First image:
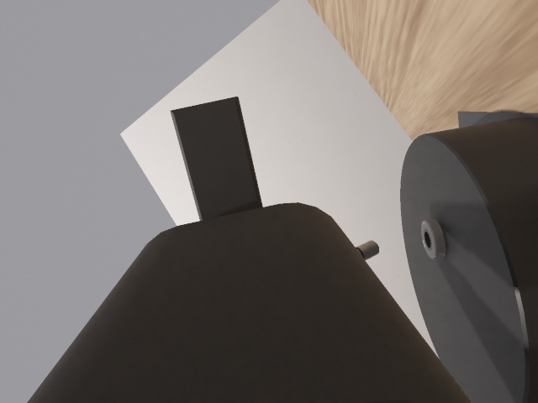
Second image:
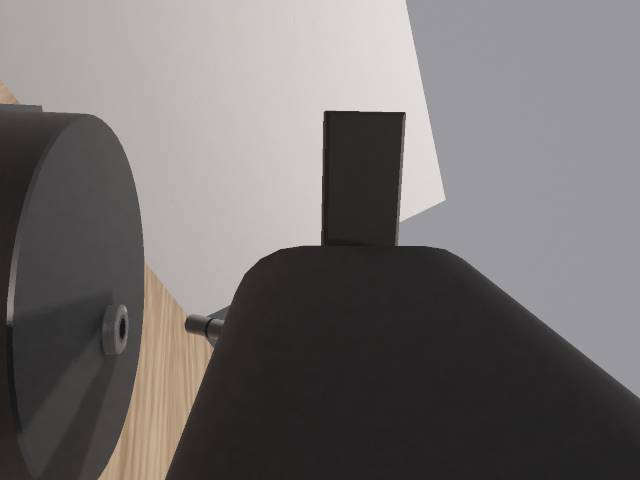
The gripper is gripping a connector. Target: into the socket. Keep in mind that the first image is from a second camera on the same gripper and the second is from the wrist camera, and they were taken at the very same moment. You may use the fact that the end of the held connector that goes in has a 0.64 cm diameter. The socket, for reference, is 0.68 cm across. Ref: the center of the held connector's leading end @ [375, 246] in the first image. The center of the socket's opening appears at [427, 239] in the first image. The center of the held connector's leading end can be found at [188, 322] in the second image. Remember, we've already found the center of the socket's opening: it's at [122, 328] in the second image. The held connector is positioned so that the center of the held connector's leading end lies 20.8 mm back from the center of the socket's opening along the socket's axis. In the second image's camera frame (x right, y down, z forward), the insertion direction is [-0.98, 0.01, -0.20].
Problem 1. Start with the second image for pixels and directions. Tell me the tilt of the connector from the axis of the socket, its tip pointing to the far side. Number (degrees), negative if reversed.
31
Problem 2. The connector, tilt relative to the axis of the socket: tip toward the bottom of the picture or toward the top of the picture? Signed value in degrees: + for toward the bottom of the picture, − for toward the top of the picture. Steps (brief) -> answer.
Tip at [188, 322]
10 mm back along its center line: [213, 328]
If it were straight, that would be at [219, 321]
The difference has a component of 6.8 px toward the bottom of the picture
At about 3.03 px/mm, that's 6.8 / 3.03 = 2.2 mm
Its rear end leans asin(2.2 / 10) = 13° that way, so its tip points toward the top of the picture
Answer: -13
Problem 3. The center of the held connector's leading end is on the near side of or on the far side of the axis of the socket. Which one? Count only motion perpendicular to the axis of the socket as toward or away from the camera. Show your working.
The second image: tip at [188, 322], socket at [122, 328]
The first image: tip at [375, 246], socket at [427, 239]
Let g be the gap along the axis, d the offset away from the second image's camera, and s the offset downward in the second image
s ≈ -0.8 mm
In the second image it looks 20.4 mm out along the axis: 0.97 g + 0.25 d = 20.4
In the first image it looks -0.1 mm across the axis (down is positive): -0.79 d - 0.62 s = -0.1
Solving: g = 20.8 mm, d = 0.8 mm
Answer: far side
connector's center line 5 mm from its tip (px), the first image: [366, 251]
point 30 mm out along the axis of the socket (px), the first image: [353, 249]
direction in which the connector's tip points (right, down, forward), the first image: [0.86, -0.29, 0.42]
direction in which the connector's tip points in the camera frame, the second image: [-0.93, -0.10, 0.36]
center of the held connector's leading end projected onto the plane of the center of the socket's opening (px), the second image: [123, 326]
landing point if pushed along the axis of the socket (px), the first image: [426, 239]
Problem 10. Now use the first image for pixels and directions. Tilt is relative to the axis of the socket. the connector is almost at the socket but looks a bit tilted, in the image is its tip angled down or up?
its tip is angled up.
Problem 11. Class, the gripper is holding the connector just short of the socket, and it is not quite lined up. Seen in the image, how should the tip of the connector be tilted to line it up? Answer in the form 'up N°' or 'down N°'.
down 15°
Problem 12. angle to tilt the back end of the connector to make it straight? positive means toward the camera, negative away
-30°
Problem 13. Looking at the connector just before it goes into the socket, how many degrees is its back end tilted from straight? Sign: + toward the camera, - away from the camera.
+30°
